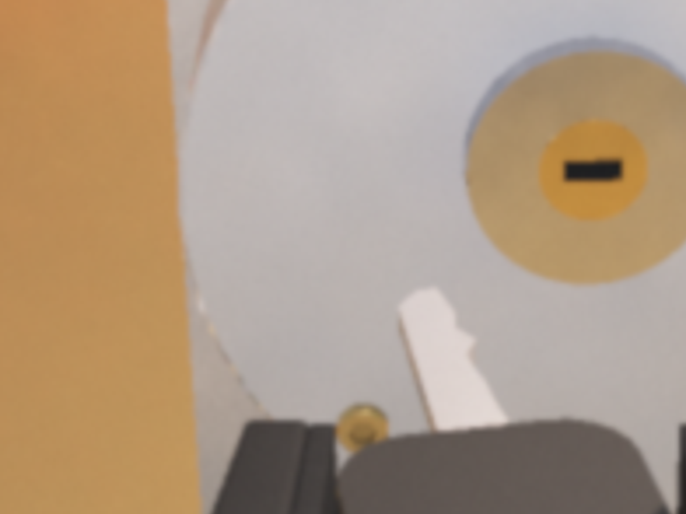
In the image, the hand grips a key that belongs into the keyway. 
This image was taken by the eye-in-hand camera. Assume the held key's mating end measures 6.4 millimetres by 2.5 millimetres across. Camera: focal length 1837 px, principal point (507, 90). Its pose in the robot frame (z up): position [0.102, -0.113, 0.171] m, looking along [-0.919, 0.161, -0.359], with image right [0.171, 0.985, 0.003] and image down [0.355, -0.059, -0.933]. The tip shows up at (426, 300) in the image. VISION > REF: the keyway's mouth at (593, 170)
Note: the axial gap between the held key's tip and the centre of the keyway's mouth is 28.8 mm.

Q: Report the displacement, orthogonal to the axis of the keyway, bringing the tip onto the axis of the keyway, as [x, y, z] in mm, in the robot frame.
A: [1.7, 20.1, 0.5]

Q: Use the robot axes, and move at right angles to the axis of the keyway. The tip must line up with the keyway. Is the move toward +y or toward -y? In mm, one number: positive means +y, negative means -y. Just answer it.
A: 20.1

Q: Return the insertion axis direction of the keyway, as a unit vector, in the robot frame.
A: [-1.00, 0.08, 0.00]

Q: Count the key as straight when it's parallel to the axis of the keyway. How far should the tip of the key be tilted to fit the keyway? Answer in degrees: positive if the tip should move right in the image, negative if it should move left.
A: +6°

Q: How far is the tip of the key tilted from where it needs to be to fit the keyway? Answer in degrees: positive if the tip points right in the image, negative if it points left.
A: -6°

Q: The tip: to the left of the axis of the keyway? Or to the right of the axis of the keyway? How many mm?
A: 19.9 mm left

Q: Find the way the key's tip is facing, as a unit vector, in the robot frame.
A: [-1.00, -0.03, 0.00]
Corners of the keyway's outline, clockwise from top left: (564, 160), (623, 158), (622, 180), (563, 182)
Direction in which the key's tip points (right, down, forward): [-0.20, -0.35, 0.91]
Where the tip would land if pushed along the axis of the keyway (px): (414, 181)
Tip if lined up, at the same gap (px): (632, 287)
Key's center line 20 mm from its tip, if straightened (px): (438, 407)
